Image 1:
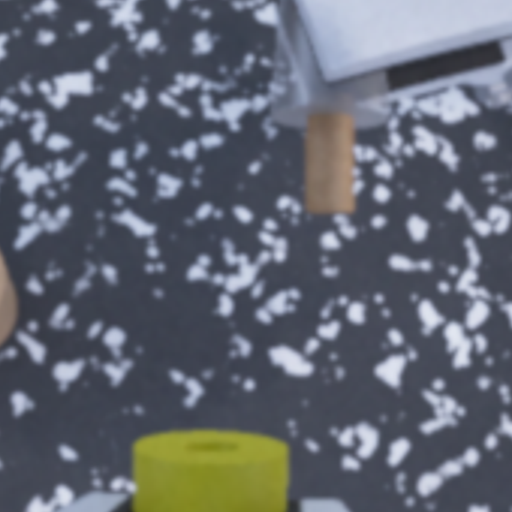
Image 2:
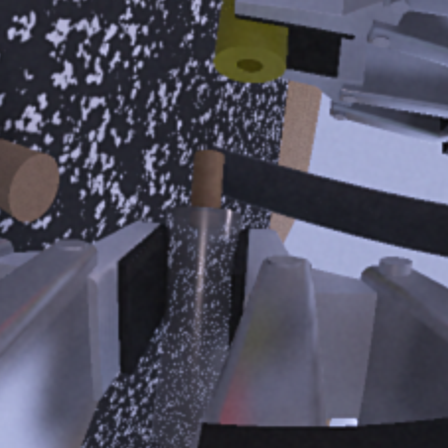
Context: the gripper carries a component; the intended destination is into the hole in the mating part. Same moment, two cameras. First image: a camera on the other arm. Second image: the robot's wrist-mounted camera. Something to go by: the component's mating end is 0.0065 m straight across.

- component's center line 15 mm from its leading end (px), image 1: (330, 106)
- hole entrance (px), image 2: (249, 66)
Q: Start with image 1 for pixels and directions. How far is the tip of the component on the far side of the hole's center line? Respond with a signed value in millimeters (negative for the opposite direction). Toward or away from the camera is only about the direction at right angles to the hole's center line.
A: +6.5
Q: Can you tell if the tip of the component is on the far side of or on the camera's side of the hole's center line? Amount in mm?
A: far side, 6.5 mm
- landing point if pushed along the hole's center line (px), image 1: (321, 439)
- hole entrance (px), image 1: (211, 446)
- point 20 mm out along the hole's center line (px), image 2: (243, 133)
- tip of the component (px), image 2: (209, 154)
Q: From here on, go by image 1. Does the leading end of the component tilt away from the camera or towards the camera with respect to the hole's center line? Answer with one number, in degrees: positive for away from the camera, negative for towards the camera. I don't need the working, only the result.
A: +2
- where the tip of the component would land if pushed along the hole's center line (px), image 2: (224, 34)
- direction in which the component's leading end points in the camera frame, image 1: [-0.01, 0.99, 0.15]
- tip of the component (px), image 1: (329, 212)
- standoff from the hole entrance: 31.5 mm
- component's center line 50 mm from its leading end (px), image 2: (193, 386)
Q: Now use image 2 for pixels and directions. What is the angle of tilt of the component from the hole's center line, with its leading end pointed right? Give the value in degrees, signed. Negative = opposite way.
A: -2
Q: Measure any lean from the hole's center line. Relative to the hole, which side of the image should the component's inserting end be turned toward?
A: Right
